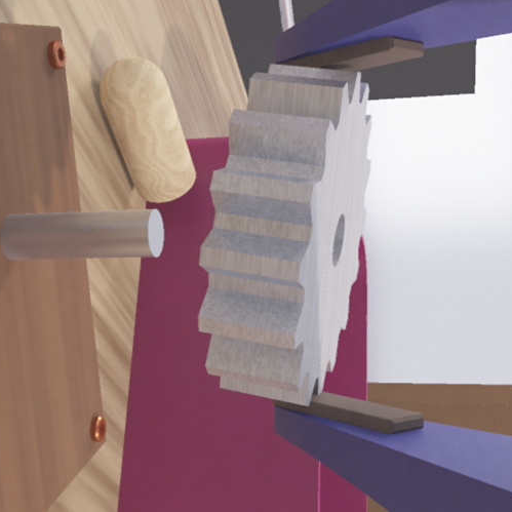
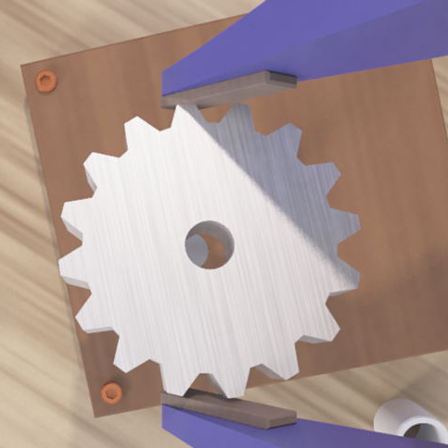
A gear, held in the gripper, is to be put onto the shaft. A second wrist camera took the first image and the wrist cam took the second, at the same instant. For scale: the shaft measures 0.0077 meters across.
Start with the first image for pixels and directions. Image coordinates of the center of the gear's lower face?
[255, 227]
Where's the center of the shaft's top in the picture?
[156, 233]
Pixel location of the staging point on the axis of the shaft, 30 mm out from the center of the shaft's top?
[342, 227]
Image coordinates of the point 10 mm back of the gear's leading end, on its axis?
[318, 237]
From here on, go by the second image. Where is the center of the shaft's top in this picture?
[188, 251]
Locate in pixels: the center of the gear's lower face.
[202, 256]
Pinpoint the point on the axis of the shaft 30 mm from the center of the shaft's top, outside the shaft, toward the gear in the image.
[192, 256]
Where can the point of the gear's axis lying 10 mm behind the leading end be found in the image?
[207, 247]
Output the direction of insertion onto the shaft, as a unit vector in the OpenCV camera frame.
[0.07, -0.03, 1.00]
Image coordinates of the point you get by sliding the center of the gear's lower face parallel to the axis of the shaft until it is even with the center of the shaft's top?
[199, 253]
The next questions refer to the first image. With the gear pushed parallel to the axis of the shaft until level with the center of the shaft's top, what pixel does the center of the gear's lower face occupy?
[151, 230]
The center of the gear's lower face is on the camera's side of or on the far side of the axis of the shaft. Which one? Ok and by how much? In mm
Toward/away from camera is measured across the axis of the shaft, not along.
2.1 mm to the camera's side
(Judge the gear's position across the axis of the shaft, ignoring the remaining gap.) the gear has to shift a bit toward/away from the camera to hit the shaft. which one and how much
away, 2.1 mm
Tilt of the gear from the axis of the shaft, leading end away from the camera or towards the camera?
away
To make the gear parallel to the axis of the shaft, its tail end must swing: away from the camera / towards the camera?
away
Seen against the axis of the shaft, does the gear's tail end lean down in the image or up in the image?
down
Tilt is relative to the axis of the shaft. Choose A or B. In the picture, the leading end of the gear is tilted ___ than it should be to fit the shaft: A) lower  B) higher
B
